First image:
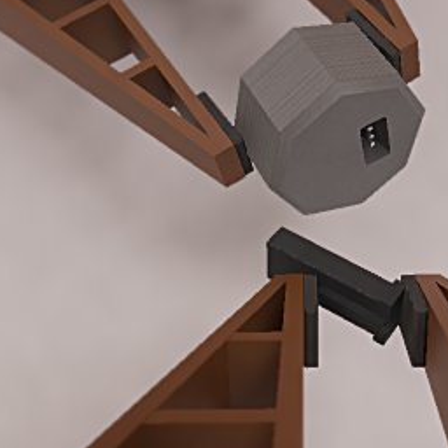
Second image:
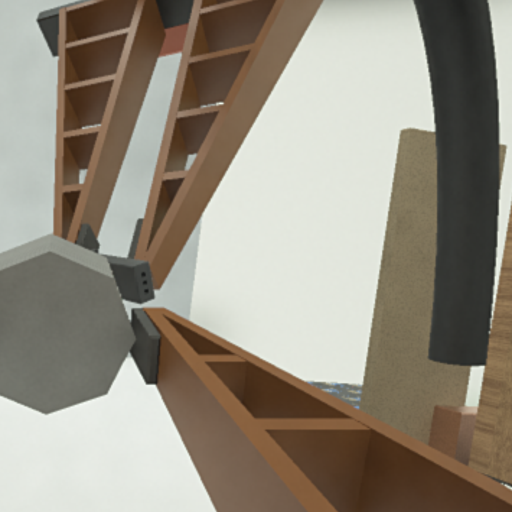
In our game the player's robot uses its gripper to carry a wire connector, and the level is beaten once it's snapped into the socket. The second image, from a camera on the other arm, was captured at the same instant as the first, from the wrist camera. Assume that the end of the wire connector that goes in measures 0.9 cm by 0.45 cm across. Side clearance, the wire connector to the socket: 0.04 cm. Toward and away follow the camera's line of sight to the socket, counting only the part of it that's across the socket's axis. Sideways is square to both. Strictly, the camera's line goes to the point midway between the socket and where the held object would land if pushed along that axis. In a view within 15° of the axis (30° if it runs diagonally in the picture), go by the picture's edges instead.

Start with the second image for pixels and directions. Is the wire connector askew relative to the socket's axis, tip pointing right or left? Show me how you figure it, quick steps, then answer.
Tip at (144, 283)
10 mm back along its center line: (118, 277)
If it were straight, that would be at (139, 271)
The difference has a component of 21.7 px left
At about 4.28 px/mm, that's 21.7 / 4.28 = 5.1 mm
Its tail end leans asin(5.1 / 10) = 31° that way, so its tip points right
So: Right
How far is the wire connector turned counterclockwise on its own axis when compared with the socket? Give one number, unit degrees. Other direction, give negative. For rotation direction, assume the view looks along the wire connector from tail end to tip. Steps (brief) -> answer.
Across its tip, its midline runs from (141, 263) to (148, 301)
Matched to the socket, that would run from (145, 263) to (144, 302)
So it's rolled about 13° clockwise
So: -13
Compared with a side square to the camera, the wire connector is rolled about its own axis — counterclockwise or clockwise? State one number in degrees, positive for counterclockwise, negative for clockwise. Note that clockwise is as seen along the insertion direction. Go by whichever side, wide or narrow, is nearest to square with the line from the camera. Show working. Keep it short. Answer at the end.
Across its tip, its midline runs from (141, 263) to (148, 301)
Square to the camera, that would run from (149, 263) to (140, 302)
So it's rolled about 28° clockwise
So: -28
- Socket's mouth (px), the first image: (375, 141)
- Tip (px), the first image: (273, 251)
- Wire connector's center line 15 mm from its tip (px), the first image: (352, 293)
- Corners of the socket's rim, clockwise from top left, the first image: (359, 129), (386, 115), (390, 153), (365, 166)
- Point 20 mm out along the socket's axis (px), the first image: (435, 217)
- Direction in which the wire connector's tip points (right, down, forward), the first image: [-0.85, -0.45, 0.28]
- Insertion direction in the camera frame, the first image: [-0.46, -0.72, 0.51]
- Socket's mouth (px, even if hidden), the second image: (26, 305)
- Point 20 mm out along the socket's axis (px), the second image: (30, 280)
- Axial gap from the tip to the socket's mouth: 12.5 mm
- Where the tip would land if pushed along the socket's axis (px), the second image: (153, 299)
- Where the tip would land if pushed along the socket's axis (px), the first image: (242, 200)
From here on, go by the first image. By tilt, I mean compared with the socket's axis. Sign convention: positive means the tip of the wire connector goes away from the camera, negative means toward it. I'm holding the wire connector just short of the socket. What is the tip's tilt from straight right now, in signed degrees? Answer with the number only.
-15
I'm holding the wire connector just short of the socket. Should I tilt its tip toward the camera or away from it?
Away from the camera.
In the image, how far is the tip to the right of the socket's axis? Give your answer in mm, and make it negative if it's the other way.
-24.7
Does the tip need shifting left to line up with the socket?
No
